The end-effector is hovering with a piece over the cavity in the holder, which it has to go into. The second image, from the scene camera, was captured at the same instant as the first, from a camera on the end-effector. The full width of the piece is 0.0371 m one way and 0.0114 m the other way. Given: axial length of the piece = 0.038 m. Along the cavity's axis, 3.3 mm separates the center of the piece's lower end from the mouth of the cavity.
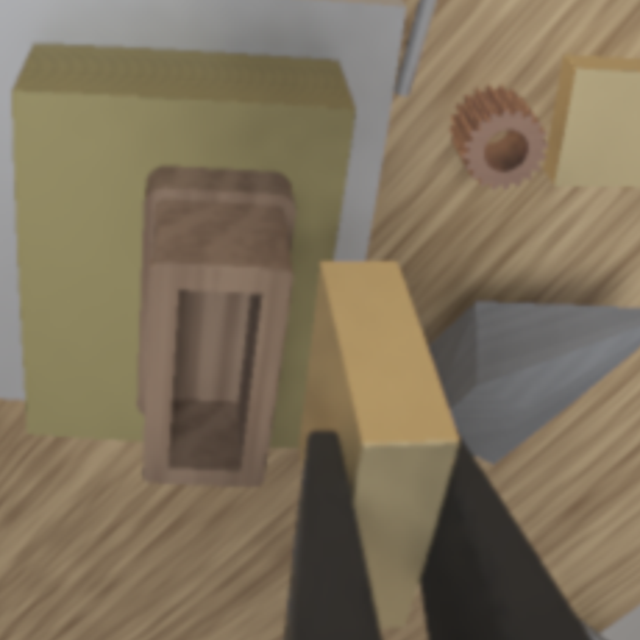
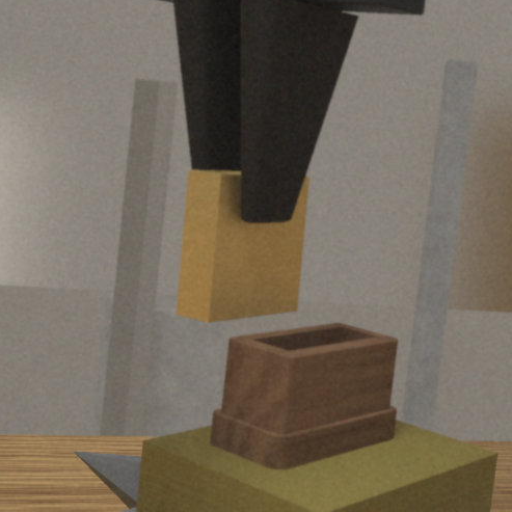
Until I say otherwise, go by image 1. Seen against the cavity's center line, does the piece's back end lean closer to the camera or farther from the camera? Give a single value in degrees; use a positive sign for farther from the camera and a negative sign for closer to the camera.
0.3
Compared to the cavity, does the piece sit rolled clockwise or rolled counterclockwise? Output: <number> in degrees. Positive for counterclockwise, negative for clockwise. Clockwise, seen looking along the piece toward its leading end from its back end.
2.0
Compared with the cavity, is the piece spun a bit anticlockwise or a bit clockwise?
anticlockwise
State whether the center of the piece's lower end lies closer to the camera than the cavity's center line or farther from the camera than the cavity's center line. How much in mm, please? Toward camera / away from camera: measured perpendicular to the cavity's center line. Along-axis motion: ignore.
closer, 6 mm
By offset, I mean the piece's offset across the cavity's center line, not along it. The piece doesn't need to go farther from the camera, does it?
Yes, it does.
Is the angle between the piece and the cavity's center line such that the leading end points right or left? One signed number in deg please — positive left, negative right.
1.6
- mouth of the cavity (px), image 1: [211, 387]
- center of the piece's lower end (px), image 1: [345, 360]
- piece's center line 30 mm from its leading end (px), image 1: [377, 501]
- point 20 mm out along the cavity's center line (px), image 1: [212, 475]
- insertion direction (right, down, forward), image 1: [0.01, -0.49, 0.87]
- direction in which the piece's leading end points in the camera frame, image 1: [-0.02, -0.49, 0.87]
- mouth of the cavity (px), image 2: [316, 338]
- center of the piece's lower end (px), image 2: [238, 313]
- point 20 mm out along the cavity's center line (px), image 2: [325, 264]
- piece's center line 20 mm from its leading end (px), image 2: [245, 240]
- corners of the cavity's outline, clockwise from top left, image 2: [250, 339], [341, 326], [378, 336], [288, 350]
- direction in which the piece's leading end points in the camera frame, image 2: [-0.09, 0.99, 0.07]
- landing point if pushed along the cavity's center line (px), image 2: [237, 324]
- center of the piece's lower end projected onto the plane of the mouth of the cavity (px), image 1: [342, 347]
